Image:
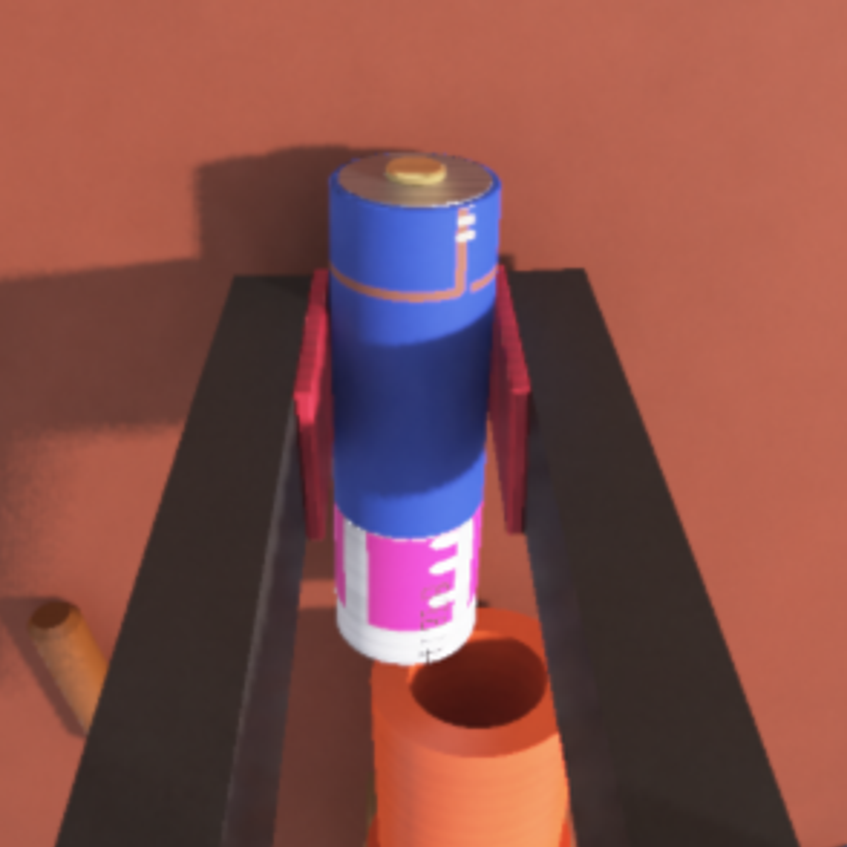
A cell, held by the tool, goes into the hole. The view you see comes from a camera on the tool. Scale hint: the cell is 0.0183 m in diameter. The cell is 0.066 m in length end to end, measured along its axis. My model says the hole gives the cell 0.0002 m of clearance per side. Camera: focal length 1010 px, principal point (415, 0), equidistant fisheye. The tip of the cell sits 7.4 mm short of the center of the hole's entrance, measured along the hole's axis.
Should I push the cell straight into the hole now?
No. Move the cell 9.9 mm right and 4.8 mm to the near side. Then push it straight in.
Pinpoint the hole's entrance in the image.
(478, 677)
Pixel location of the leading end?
(405, 618)
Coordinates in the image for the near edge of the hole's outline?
(479, 729)
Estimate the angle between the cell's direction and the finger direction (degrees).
91
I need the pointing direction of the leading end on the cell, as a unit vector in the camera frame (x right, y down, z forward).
[-0.02, 0.98, 0.18]
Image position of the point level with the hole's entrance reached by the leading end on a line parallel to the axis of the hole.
(405, 653)
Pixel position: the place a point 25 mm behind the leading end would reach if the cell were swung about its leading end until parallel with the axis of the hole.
(403, 479)
